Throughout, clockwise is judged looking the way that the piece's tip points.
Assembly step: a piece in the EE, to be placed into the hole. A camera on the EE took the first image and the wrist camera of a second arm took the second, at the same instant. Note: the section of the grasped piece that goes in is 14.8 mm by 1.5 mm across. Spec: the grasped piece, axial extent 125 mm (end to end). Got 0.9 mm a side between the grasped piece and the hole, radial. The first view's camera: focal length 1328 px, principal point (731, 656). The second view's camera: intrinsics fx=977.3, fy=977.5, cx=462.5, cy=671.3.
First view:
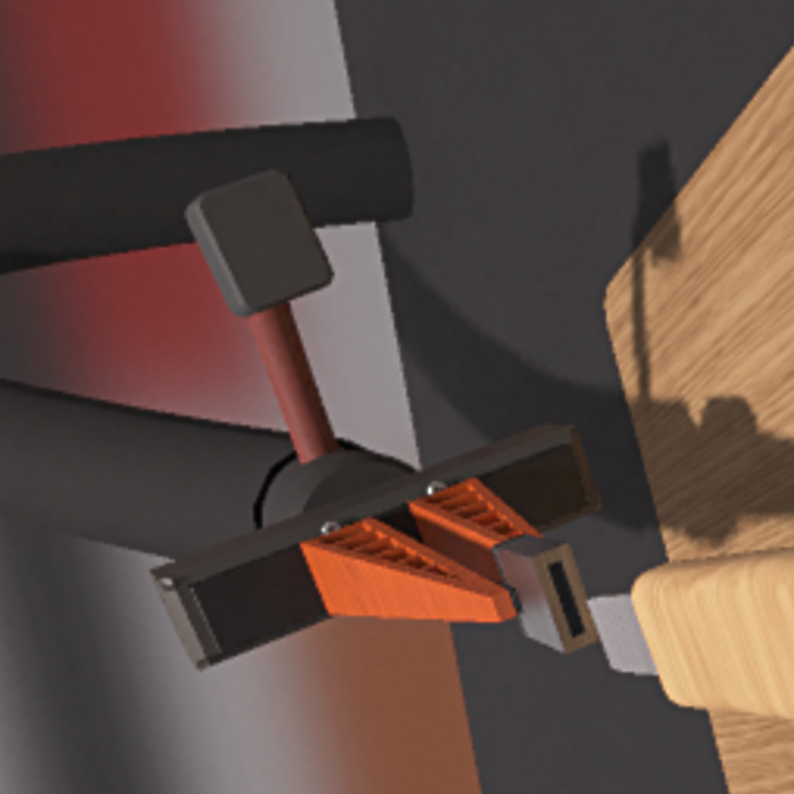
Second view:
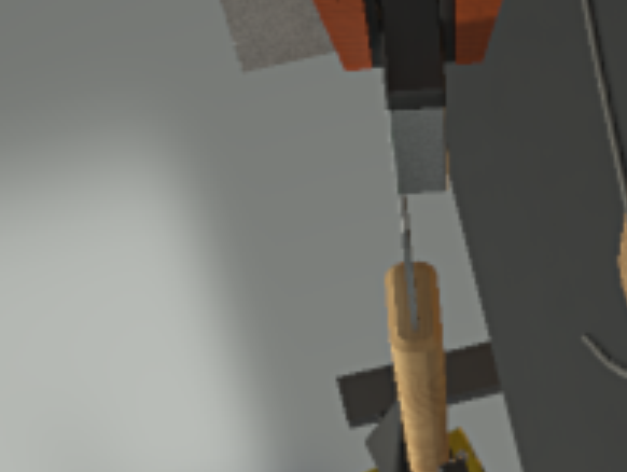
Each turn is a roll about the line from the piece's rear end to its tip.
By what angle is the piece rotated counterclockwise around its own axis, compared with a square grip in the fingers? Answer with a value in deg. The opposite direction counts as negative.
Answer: 22

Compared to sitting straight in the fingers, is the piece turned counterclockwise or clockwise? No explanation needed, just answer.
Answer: Counterclockwise

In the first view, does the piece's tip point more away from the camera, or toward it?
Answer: Away
